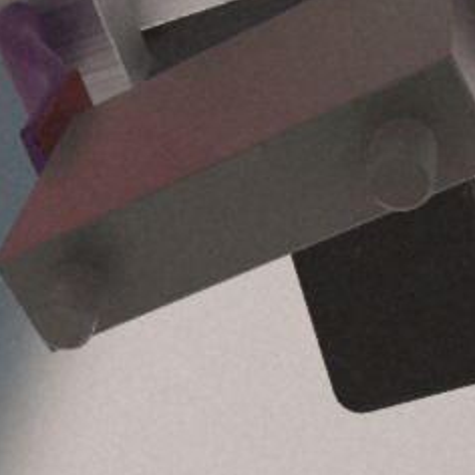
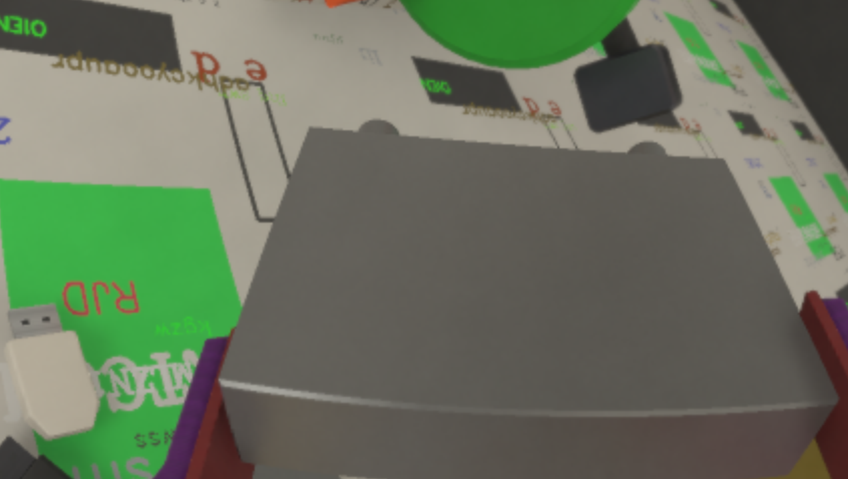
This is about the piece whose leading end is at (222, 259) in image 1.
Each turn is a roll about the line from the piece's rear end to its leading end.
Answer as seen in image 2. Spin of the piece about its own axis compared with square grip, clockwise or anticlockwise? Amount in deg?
Clockwise, 9°
